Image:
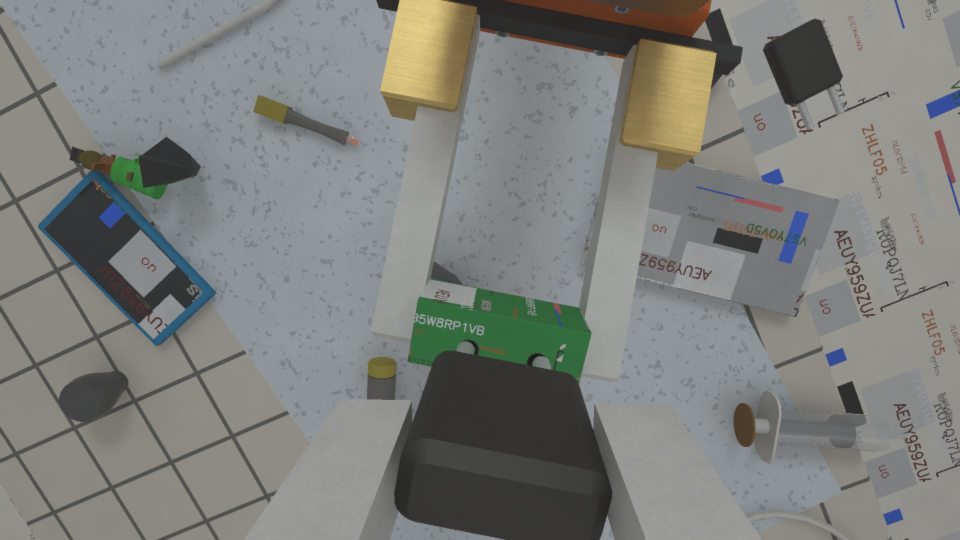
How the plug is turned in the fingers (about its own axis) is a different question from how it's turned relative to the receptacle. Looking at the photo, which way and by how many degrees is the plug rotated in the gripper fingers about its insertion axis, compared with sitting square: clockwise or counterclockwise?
clockwise, 11°

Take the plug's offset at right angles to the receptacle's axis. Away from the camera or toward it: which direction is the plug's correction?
Away from the camera.

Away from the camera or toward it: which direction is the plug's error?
Toward the camera.
